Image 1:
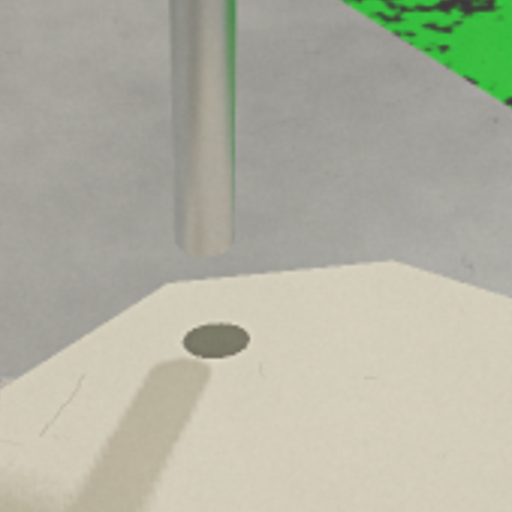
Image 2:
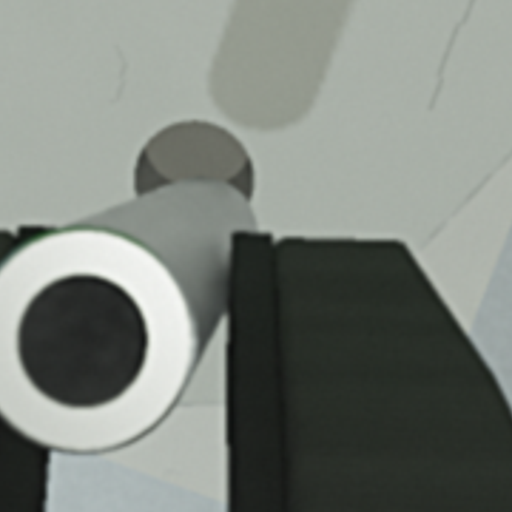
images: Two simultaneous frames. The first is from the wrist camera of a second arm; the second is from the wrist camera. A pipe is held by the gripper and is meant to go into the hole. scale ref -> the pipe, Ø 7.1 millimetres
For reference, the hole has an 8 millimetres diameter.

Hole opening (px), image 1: (216, 340)
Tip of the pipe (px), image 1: (204, 237)
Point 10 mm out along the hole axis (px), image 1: (212, 267)
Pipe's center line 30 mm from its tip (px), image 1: (202, 17)
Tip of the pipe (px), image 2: (200, 235)
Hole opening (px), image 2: (194, 179)
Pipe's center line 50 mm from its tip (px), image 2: (142, 287)
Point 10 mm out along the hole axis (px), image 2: (190, 218)
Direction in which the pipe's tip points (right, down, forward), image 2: [0.05, 0.13, 0.99]
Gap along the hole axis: 14 mm
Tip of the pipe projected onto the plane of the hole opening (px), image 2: (204, 180)
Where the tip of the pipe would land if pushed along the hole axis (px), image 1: (210, 340)
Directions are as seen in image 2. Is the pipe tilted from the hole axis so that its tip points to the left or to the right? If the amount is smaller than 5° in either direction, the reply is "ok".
ok
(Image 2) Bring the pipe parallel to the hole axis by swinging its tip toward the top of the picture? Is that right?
Yes
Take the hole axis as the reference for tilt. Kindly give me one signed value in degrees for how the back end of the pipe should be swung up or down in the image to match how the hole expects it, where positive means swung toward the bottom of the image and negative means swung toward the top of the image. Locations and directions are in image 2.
+12°
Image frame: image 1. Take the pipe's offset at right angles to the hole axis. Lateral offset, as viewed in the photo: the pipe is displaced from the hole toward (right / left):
Left
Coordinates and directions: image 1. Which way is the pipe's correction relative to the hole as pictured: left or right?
Right
